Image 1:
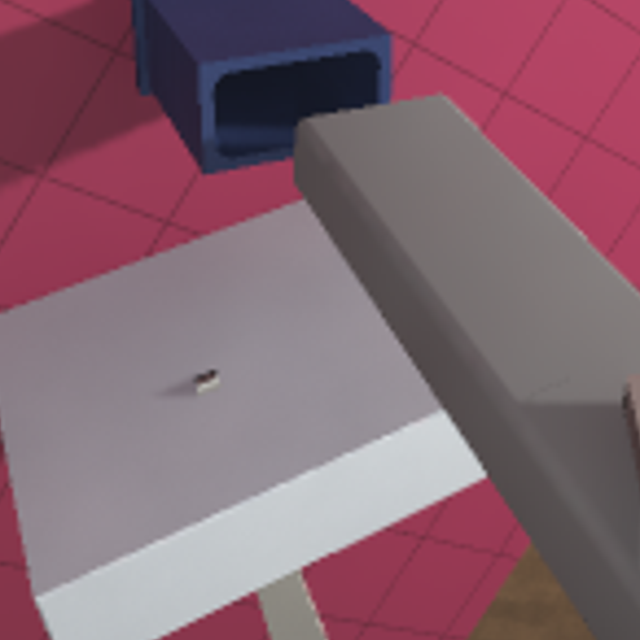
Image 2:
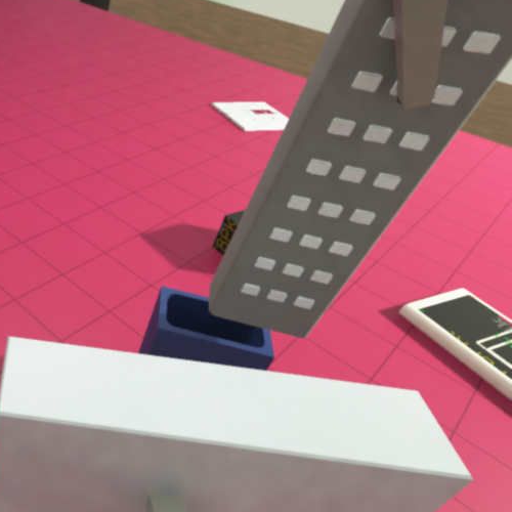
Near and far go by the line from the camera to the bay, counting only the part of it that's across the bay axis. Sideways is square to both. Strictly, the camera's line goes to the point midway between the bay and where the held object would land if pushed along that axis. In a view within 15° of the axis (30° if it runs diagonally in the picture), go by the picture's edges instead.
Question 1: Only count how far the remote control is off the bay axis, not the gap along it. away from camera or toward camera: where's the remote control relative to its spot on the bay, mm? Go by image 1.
away from camera, 10.0 mm

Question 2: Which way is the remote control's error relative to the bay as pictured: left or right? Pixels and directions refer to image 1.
Right

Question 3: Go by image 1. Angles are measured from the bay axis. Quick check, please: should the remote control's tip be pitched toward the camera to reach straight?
No
